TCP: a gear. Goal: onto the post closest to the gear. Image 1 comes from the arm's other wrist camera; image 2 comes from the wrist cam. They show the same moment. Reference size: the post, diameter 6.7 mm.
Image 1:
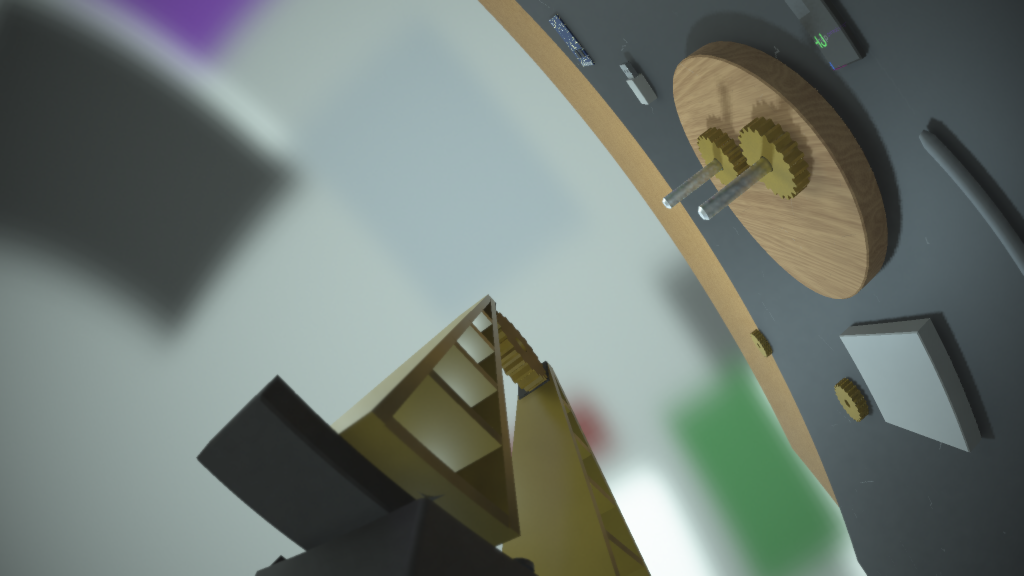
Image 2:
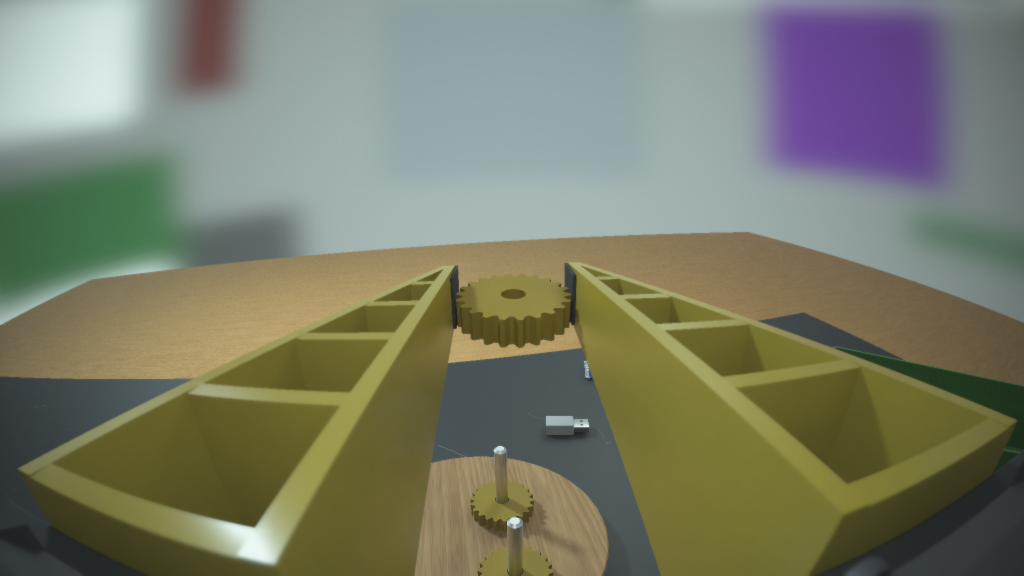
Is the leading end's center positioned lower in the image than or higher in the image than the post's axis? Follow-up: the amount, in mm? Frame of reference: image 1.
0.6 mm higher

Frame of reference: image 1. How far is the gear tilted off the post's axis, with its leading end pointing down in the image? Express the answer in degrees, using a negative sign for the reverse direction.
-2

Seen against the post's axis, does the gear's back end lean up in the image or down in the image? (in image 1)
down

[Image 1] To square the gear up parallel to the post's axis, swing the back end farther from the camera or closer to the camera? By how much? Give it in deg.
6 degrees farther
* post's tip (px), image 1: [701, 215]
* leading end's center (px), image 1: [521, 344]
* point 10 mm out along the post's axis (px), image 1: [682, 229]
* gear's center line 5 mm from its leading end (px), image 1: [511, 351]
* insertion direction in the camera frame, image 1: [0.78, -0.58, -0.22]
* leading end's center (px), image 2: [513, 319]
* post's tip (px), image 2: [514, 520]
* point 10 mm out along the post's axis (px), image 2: [514, 504]
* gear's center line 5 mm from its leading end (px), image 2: [513, 305]
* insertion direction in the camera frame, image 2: [0.02, 0.96, 0.28]
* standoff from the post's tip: 90.2 mm
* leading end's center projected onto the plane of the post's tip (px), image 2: [516, 520]
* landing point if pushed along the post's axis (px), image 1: [700, 213]

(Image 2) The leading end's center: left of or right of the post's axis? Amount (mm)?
0.6 mm right

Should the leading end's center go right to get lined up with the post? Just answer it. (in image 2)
no
